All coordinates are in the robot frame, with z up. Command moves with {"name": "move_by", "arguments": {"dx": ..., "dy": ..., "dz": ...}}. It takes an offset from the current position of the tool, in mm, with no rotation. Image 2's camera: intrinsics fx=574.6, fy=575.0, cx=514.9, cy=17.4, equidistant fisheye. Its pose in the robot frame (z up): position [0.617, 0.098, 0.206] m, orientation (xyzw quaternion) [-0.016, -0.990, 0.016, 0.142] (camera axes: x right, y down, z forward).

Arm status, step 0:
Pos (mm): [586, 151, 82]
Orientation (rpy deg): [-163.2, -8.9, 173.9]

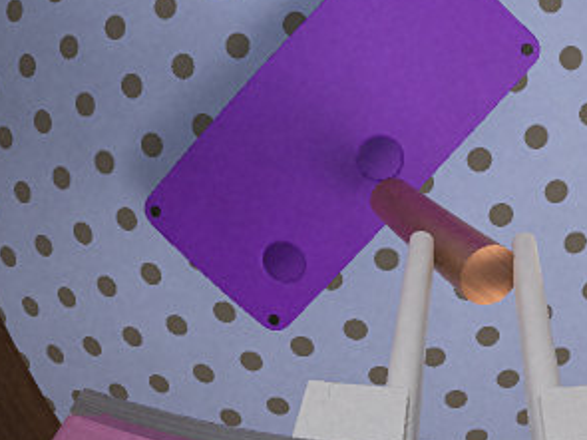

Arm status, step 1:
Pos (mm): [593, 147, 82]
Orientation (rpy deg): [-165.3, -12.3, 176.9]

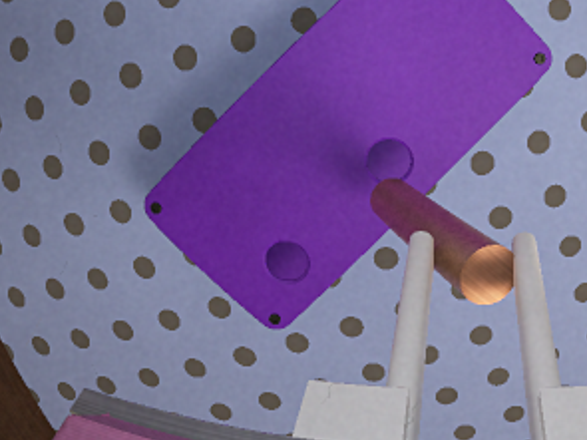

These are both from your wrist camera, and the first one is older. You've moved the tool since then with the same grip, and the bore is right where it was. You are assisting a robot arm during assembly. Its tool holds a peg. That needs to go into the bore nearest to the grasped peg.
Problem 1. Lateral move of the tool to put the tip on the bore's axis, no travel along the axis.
{"name": "move_by", "arguments": {"dx": -1, "dy": -8, "dz": 0}}

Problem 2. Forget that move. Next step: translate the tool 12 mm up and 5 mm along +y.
{"name": "move_by", "arguments": {"dx": 0, "dy": 5, "dz": 12}}

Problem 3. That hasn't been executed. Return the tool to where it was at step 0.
{"name": "move_by", "arguments": {"dx": -7, "dy": 4, "dz": 0}}
